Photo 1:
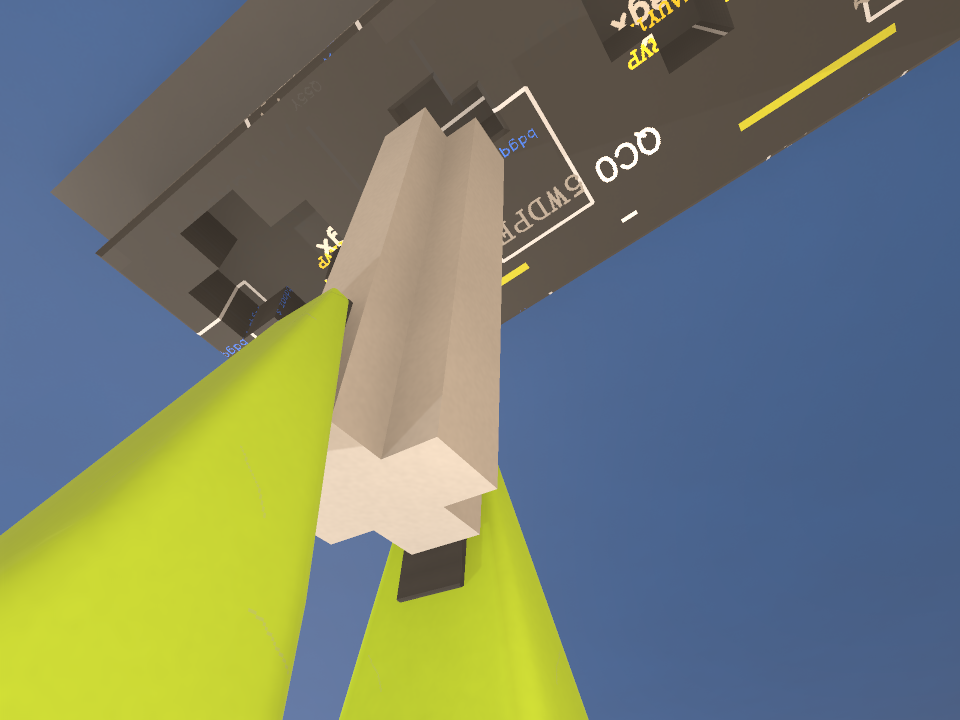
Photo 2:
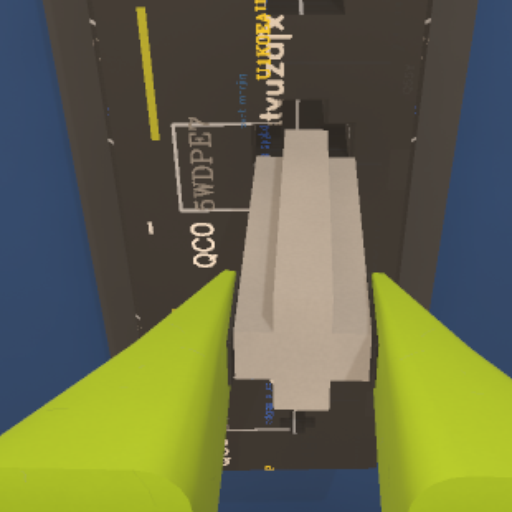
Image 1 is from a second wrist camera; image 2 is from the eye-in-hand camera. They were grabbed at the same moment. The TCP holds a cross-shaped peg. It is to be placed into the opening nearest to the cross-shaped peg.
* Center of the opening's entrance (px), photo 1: [446, 142]
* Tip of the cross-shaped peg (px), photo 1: [441, 170]
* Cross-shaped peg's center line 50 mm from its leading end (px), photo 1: [407, 345]
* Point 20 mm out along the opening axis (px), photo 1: [450, 171]
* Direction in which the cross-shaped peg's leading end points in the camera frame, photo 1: [0.04, -0.69, 0.72]
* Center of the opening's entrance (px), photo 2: [302, 144]
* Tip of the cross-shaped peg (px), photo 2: [305, 176]
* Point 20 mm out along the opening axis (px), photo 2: [305, 192]
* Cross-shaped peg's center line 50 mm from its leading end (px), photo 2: [303, 287]
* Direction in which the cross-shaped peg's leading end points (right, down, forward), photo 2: [0.02, -0.56, 0.83]
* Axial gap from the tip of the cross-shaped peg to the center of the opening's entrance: 16 mm
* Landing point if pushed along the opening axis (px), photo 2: [303, 138]
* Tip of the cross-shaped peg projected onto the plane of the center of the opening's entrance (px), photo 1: [439, 147]

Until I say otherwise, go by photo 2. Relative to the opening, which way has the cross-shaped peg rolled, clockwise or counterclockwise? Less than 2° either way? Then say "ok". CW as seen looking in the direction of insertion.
ok

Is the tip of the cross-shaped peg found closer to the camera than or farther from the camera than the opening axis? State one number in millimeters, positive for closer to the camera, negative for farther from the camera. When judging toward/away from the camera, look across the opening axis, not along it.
2

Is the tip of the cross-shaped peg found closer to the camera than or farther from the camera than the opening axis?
Closer

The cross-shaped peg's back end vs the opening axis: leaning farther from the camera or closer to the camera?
Closer

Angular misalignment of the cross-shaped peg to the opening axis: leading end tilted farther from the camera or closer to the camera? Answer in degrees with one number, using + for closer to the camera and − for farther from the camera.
-10.7

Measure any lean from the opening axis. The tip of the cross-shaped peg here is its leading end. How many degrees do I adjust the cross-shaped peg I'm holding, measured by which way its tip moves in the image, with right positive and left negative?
-1.8°

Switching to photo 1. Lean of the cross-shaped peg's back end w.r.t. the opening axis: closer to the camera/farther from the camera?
Farther

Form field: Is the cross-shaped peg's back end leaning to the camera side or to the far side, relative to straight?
The back end leans 7.5° to the far side.
